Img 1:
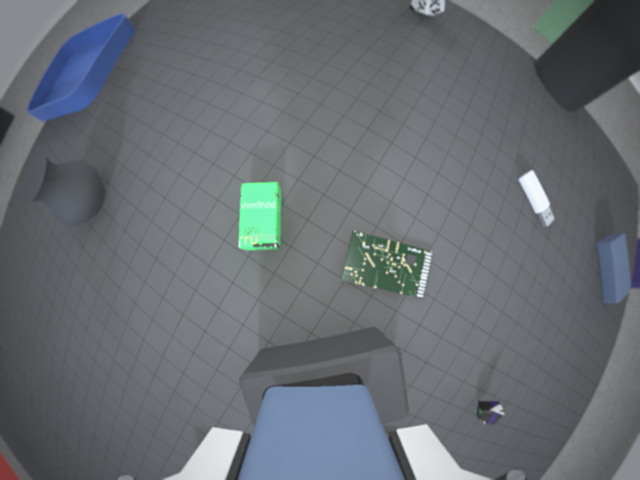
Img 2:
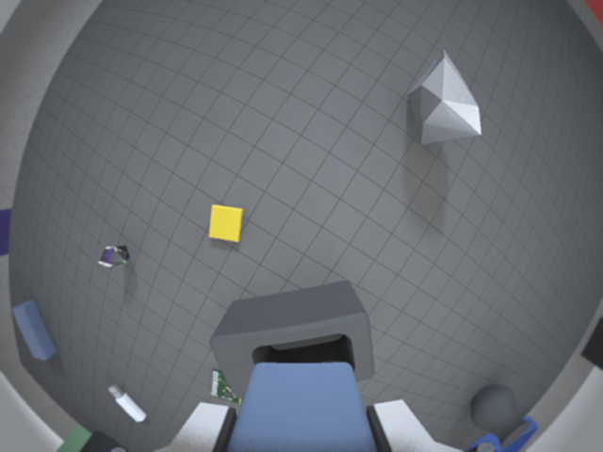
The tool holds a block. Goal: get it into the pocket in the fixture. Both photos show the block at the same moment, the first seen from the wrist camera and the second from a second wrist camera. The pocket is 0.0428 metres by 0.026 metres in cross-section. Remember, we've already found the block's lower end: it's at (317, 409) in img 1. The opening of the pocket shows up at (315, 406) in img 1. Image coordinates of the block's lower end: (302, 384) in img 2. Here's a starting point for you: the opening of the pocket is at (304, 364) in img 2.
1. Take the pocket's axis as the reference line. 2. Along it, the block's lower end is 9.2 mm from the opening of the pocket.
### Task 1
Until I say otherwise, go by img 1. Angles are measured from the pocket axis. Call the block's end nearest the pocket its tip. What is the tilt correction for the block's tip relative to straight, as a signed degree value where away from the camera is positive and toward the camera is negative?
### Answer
+5°
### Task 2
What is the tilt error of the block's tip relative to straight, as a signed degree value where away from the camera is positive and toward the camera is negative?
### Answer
-5°
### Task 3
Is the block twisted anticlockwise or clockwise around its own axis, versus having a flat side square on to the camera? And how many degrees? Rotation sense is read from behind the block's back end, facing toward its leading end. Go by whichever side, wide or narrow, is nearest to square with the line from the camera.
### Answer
0°
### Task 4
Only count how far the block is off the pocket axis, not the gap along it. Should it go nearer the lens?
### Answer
No
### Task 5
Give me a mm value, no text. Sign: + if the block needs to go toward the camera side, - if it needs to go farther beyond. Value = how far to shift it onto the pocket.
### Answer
-3.6
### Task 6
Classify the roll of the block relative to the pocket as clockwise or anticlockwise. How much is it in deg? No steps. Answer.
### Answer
Clockwise, 11°
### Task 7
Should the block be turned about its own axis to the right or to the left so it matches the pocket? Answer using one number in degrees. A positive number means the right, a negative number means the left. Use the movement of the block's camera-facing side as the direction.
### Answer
-11
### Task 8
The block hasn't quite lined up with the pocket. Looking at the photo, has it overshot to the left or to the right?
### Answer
It has overshot to the right.
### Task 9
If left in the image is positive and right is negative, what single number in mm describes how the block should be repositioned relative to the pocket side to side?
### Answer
+0.7 mm
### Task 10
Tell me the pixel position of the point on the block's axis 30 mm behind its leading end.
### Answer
(319, 464)
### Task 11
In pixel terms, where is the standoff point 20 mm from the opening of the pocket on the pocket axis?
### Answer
(315, 432)
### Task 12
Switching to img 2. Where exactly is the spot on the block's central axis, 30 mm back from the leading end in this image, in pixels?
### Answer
(302, 439)
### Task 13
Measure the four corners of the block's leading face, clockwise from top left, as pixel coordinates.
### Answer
(253, 362), (351, 361), (348, 400), (258, 401)
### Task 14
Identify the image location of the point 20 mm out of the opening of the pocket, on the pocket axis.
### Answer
(305, 397)
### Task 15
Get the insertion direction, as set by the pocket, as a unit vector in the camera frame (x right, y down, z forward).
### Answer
[-0.02, -0.15, 0.99]
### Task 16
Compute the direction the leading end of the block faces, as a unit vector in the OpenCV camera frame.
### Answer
[0.00, -0.07, 1.00]
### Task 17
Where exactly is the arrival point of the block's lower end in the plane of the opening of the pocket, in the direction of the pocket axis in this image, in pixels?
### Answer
(302, 370)
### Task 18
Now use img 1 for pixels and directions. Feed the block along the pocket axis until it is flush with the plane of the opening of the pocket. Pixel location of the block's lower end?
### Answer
(317, 399)
